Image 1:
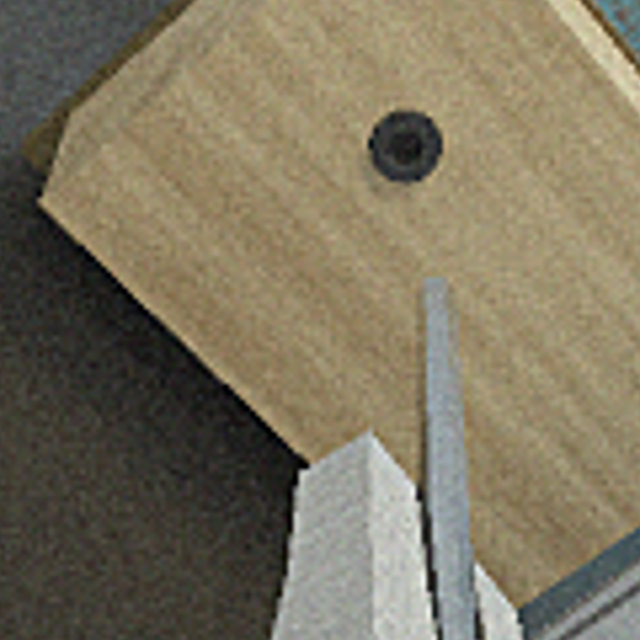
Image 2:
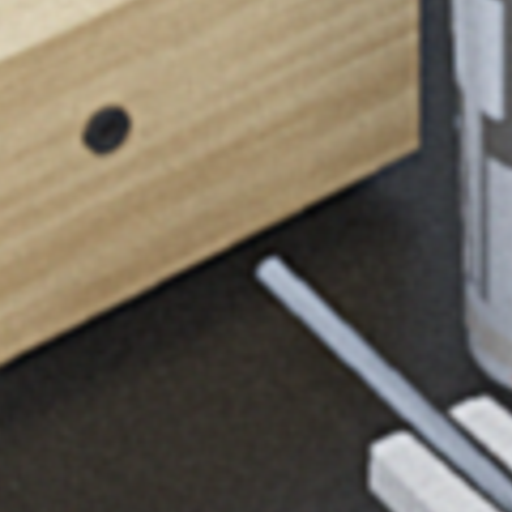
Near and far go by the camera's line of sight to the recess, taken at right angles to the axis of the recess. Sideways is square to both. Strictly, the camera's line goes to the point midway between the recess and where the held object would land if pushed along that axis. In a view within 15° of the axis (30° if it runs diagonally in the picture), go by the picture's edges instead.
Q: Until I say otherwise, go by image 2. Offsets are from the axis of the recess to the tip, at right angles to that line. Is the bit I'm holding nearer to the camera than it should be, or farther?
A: It's nearer than it should be.

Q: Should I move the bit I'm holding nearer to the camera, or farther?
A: I should move it farther.

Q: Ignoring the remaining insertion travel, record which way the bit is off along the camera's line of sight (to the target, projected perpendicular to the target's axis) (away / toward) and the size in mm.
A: Toward, 1.8 mm

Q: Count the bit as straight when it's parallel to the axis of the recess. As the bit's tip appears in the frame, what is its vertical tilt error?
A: Tip tilted up

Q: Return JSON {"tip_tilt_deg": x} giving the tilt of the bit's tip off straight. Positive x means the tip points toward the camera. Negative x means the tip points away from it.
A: {"tip_tilt_deg": 2.2}
